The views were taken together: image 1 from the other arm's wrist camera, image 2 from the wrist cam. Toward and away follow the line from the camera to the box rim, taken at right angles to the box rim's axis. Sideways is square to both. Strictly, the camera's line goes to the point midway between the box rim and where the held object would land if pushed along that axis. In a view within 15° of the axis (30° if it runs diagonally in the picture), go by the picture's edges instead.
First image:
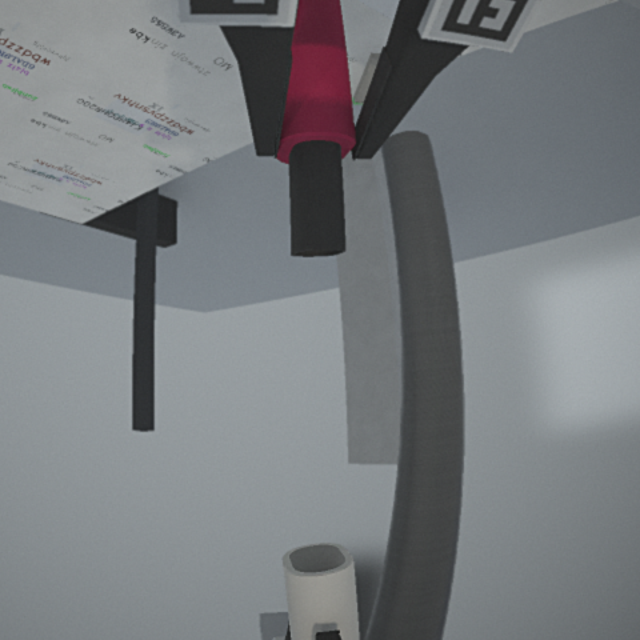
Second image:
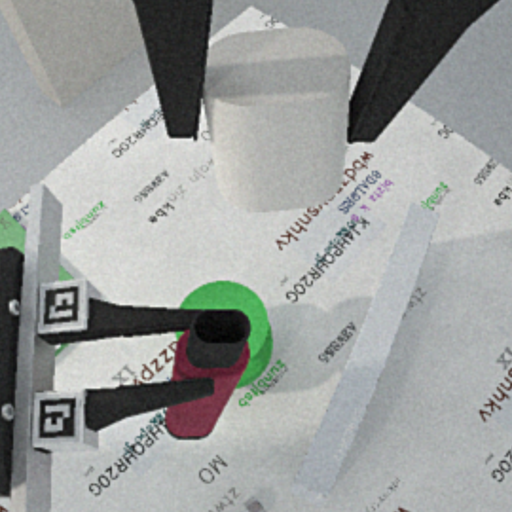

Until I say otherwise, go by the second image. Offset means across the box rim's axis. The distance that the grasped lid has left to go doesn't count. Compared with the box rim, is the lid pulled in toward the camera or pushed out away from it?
Pushed out
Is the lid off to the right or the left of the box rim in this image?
The right
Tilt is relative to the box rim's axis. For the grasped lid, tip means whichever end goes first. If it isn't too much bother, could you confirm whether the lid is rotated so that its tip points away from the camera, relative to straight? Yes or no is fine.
No
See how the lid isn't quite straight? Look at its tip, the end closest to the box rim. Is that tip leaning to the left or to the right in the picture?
Right
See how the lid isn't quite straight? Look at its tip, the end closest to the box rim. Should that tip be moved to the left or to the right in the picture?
Left
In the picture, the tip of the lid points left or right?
right
